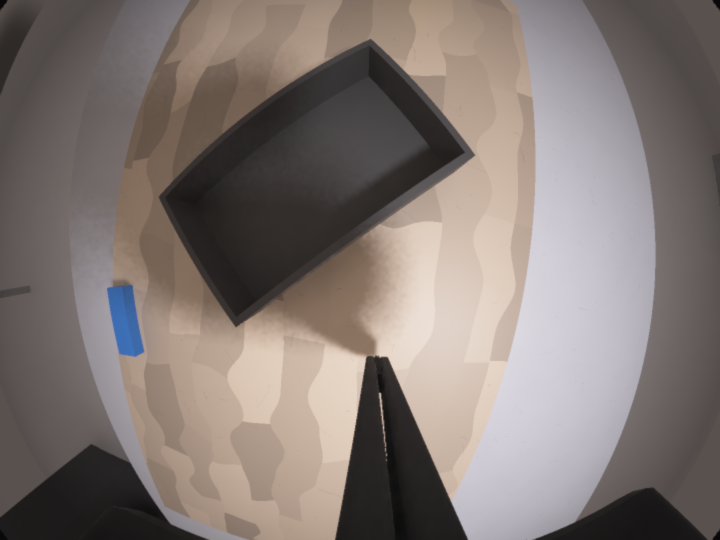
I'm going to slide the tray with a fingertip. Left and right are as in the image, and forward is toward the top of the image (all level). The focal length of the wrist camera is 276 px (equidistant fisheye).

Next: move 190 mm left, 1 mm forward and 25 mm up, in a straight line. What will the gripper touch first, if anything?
Nothing

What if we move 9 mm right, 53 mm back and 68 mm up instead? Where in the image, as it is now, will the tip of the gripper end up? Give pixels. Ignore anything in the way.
[397, 518]

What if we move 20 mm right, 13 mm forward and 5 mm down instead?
[411, 338]

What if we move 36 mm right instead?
[438, 361]

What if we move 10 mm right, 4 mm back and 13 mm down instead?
[392, 360]

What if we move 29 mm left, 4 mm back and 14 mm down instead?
[329, 360]
